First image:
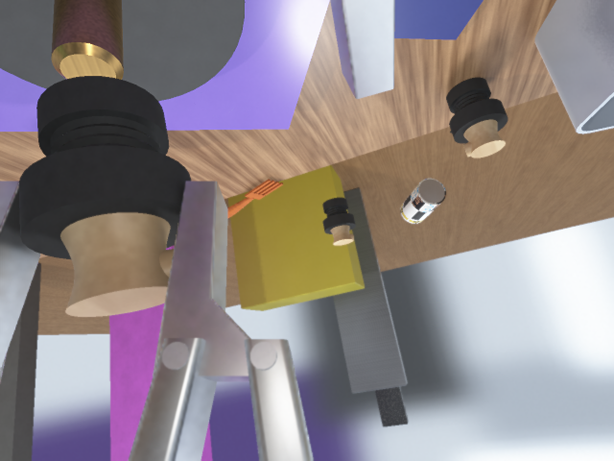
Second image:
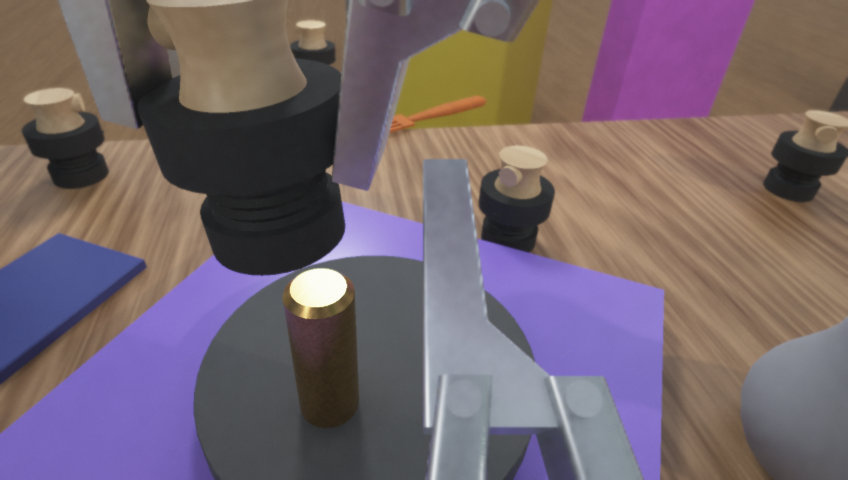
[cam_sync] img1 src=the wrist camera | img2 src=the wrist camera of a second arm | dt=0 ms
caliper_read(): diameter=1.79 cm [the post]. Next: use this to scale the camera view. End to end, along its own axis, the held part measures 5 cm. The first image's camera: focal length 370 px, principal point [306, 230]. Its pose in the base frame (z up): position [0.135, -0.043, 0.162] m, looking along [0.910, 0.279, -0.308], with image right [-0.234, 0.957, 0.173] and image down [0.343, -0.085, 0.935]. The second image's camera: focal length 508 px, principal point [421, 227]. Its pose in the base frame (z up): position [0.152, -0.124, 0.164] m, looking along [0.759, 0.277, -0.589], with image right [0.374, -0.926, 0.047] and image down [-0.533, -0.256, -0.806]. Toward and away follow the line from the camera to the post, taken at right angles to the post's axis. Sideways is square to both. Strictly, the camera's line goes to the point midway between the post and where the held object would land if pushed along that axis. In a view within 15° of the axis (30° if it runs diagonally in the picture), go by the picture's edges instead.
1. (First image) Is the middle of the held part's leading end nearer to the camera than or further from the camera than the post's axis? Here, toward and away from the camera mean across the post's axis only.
nearer
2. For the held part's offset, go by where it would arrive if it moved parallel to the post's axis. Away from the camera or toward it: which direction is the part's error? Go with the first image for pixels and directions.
Toward the camera.
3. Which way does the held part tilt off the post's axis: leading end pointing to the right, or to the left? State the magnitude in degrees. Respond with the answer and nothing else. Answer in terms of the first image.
left, 5 deg
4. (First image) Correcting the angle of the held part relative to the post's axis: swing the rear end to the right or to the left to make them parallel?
left
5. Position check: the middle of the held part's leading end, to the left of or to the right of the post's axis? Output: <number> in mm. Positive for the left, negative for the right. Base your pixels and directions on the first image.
-3.9
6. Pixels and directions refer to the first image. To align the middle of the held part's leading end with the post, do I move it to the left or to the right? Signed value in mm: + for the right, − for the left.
-3.9
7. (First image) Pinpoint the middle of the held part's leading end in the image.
[105, 115]
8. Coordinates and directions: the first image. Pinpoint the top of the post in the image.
[88, 72]
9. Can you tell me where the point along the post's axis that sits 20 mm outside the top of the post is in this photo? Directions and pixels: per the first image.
[88, 132]
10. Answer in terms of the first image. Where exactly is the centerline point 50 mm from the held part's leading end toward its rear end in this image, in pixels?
[126, 301]
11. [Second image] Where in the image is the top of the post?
[318, 287]
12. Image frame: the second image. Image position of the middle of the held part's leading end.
[280, 234]
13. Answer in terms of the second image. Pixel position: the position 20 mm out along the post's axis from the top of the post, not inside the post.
[312, 222]
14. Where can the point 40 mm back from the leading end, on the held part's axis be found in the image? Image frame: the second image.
[235, 53]
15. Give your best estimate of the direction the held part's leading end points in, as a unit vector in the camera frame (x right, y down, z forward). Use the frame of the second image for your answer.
[0.04, 0.82, 0.58]
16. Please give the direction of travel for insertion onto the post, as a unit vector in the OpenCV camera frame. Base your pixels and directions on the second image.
[-0.05, 0.81, 0.59]
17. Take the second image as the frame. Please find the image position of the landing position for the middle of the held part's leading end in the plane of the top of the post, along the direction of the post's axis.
[289, 293]
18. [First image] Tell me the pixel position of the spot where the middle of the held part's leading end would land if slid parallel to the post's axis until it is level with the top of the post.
[104, 60]
